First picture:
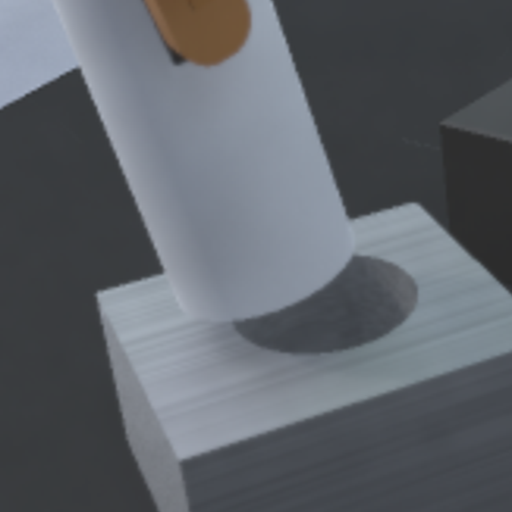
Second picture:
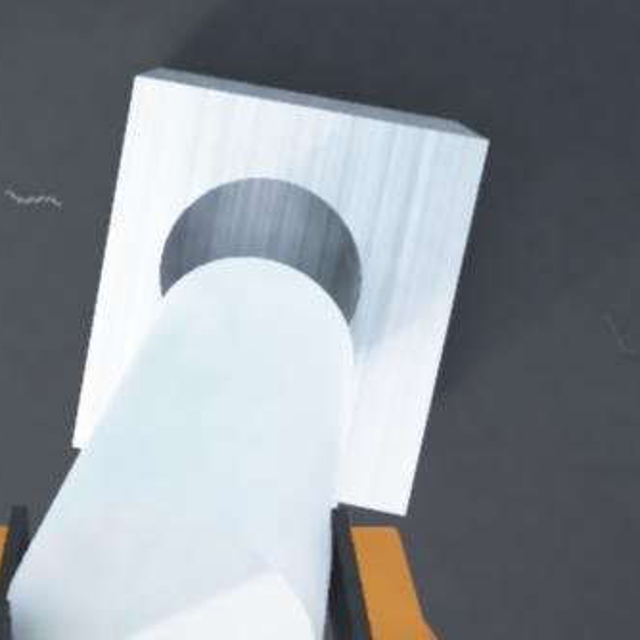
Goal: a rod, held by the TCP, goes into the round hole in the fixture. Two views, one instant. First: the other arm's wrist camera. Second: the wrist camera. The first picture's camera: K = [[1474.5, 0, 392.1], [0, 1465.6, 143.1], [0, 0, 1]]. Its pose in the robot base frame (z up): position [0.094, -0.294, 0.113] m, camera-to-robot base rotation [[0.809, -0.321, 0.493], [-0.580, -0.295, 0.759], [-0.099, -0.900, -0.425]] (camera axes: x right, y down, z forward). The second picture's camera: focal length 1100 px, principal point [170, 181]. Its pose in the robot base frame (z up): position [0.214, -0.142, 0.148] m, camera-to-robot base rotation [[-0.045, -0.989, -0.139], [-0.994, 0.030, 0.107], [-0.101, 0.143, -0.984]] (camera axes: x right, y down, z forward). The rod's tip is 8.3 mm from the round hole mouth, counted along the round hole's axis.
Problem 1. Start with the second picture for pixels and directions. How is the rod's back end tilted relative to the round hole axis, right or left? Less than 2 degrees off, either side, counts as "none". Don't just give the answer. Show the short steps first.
Tip at [249, 352]
50 mm back along its center line: [167, 616]
If it were straight, that would be at [230, 536]
The difference has a component of 64.0 px left
At about 12.28 px/mm, that's 64.0 / 12.28 = 5.2 mm
Its back end leans asin(5.2 / 50) = 6° that way, so its tip points right
Final answer: left

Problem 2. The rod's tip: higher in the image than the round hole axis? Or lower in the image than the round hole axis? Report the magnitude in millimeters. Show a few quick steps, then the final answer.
Tip at [249, 352], round hole at [259, 277]
Gap along the axis ≈ 8.3 mm
Pushed straight in, it lands at [251, 333]
Its miss has a component of 56.7 px down in the image
Scale that way ≈ 7.36 px/mm
Offset = 56.7 / 7.36 = 7.7 mm
Final answer: 7.7 mm lower

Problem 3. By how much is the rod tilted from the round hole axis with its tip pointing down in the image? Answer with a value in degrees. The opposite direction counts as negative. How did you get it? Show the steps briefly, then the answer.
Tip at [249, 352]
50 mm back along its center line: [167, 616]
If it were straight, that would be at [230, 536]
The difference has a component of 88.6 px down in the image
At about 11.5 px/mm, that's 88.6 / 11.5 = 7.7 mm
Its back end leans asin(7.7 / 50) = 9° that way, so its tip points up in the image
Final answer: -9
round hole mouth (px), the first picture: [324, 301]
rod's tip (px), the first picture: [265, 267]
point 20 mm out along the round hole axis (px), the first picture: [306, 175]
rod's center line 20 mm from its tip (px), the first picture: [217, 140]
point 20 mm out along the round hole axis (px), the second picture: [255, 317]
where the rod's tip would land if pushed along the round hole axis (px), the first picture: [273, 318]

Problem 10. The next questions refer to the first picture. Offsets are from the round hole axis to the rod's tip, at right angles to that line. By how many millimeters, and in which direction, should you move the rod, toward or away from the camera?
2.5 mm away from the camera
